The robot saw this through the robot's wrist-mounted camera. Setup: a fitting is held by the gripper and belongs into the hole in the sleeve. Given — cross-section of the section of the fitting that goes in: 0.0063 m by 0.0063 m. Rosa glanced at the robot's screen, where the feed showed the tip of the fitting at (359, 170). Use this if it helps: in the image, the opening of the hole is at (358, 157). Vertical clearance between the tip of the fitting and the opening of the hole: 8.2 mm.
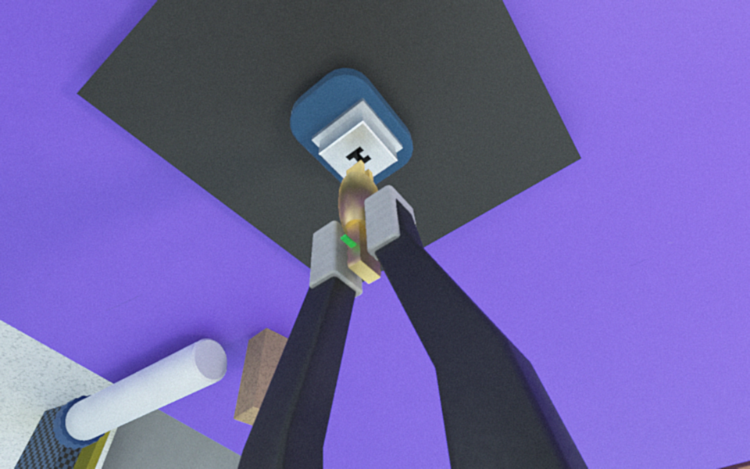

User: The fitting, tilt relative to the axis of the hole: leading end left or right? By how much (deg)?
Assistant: 0°
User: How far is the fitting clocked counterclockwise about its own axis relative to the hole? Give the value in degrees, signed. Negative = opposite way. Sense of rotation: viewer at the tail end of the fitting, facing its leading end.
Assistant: 0
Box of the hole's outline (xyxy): [345, 147, 371, 168]
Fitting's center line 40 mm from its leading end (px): (363, 255)
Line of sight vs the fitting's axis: 33°
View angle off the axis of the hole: 32°
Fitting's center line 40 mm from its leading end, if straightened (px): (363, 255)
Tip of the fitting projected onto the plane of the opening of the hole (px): (358, 157)
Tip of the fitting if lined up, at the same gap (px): (359, 170)
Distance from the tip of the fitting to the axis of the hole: 0.0 mm
